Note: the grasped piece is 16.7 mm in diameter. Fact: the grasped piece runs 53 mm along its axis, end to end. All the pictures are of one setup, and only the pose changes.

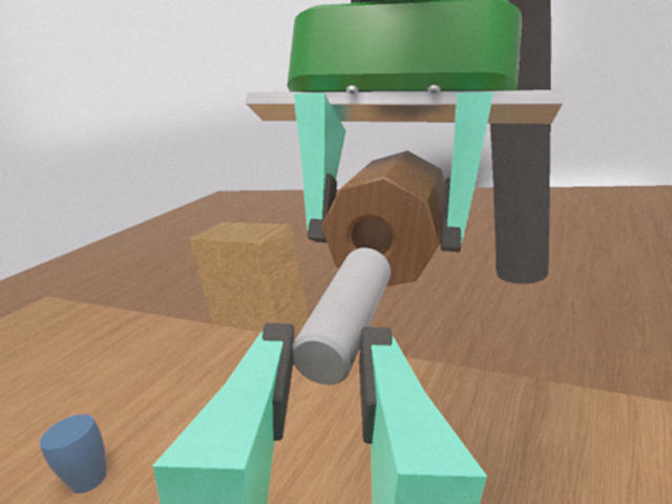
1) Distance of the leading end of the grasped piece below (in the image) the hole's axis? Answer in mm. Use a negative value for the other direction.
0
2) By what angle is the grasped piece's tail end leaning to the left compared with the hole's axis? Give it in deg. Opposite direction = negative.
0

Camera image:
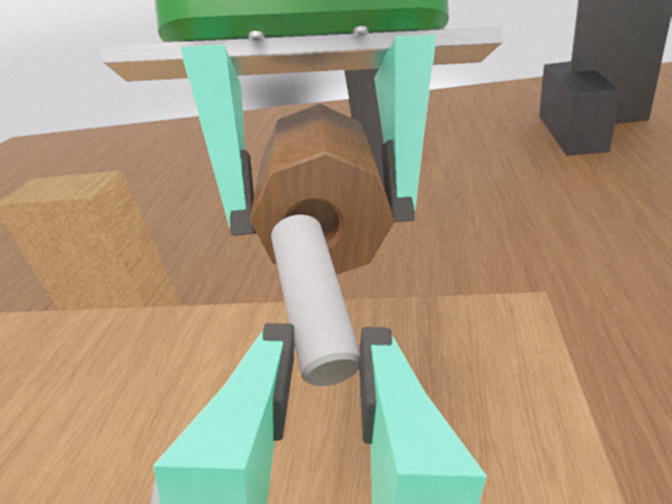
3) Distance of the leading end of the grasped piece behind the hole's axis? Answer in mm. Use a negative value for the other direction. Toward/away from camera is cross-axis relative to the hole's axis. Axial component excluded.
0
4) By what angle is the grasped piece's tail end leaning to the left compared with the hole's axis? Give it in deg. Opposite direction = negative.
-11

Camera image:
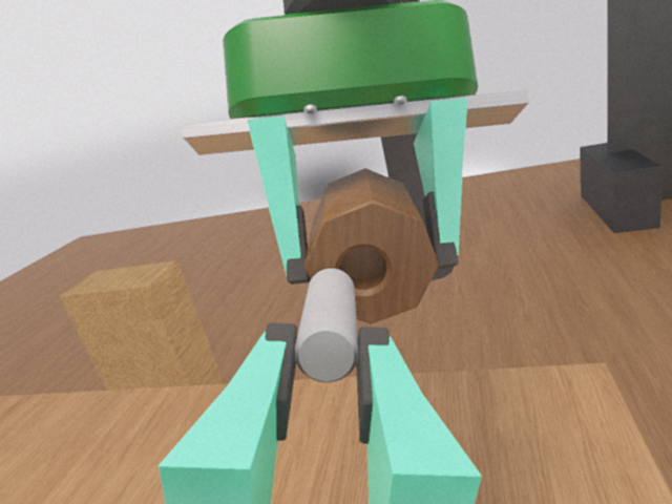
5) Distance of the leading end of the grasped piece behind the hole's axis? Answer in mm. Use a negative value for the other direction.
6
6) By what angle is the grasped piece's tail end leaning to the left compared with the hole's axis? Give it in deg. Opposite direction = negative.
0

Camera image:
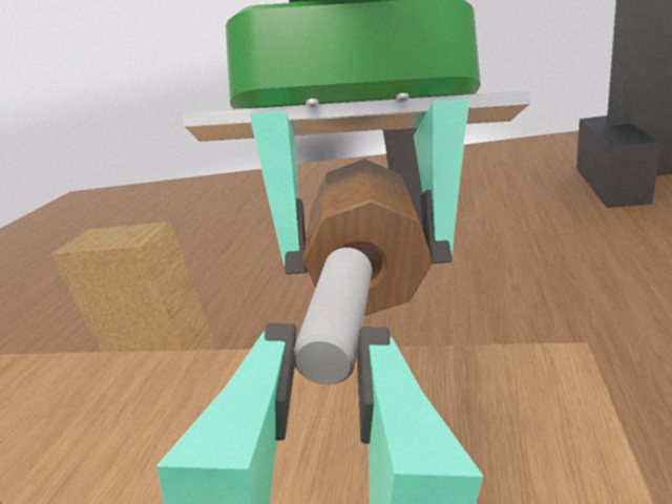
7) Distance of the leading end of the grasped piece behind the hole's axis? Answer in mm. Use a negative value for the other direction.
-3
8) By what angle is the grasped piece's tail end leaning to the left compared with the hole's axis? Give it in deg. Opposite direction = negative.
8

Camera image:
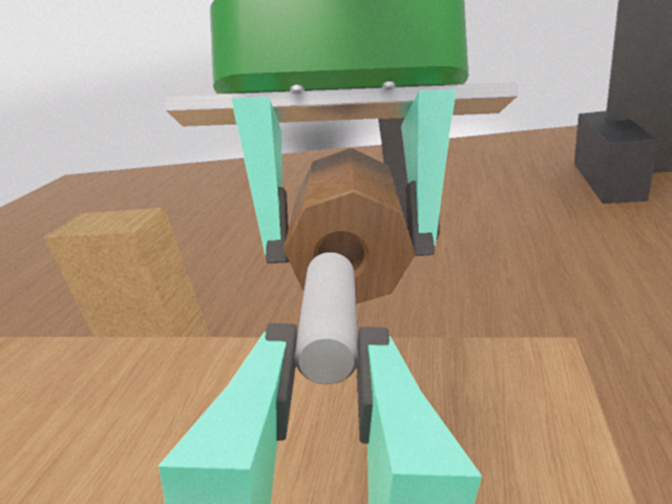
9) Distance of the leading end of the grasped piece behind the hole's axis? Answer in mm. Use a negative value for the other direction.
3
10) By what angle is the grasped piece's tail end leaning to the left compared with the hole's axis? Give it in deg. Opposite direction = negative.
0

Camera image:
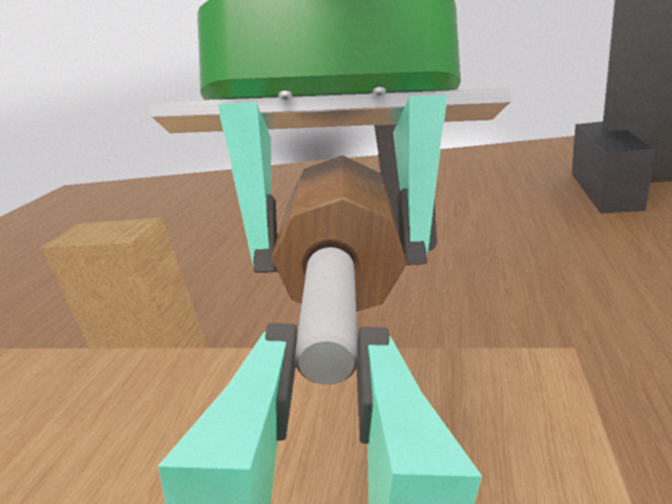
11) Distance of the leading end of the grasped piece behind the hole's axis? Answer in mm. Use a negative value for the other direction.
0
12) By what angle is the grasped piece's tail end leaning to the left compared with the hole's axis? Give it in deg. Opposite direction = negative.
0

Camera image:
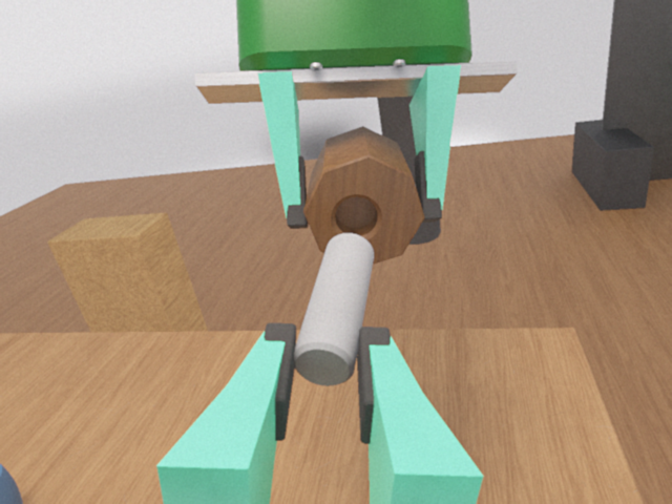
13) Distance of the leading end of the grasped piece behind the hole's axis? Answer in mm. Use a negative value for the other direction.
0
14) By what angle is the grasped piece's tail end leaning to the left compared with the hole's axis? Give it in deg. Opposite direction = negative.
9

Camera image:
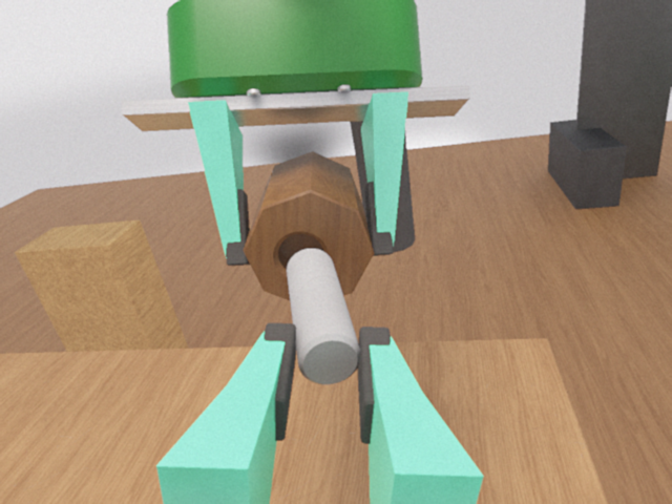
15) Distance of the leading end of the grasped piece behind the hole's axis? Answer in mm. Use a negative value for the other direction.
0
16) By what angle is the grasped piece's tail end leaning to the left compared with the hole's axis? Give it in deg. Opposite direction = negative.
-7
